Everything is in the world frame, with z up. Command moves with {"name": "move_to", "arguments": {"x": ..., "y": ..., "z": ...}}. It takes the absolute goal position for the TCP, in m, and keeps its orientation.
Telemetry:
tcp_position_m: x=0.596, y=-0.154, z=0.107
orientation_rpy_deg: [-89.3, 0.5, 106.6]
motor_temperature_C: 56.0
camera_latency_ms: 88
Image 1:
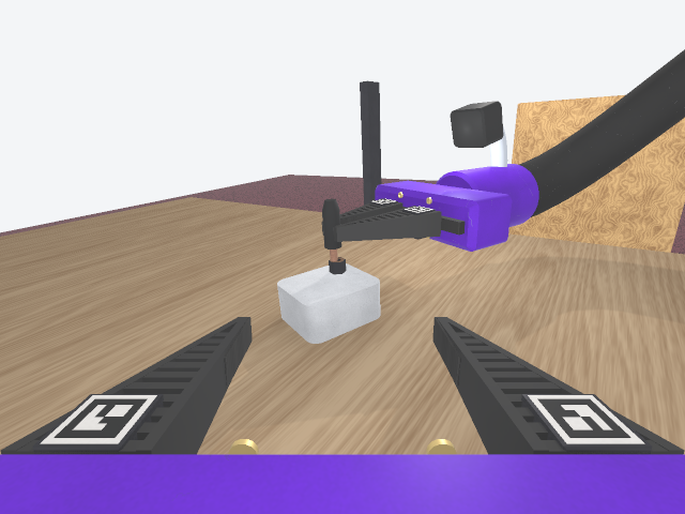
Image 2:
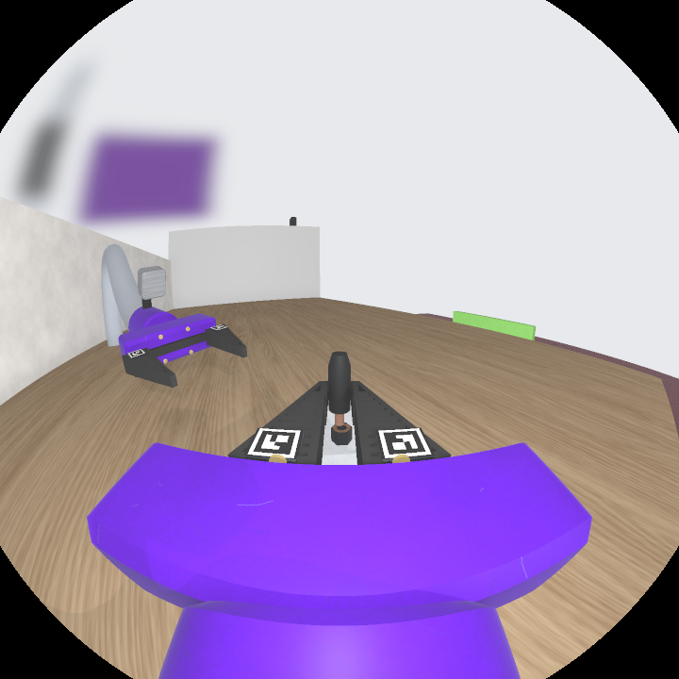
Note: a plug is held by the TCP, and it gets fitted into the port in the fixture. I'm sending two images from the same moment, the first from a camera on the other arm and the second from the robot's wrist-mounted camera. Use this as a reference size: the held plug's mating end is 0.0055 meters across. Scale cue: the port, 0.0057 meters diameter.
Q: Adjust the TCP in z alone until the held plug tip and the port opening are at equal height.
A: {"name": "move_to", "arguments": {"x": 0.596, "y": -0.154, "z": 0.107}}
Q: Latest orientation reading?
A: [-89.3, 0.5, 106.6]
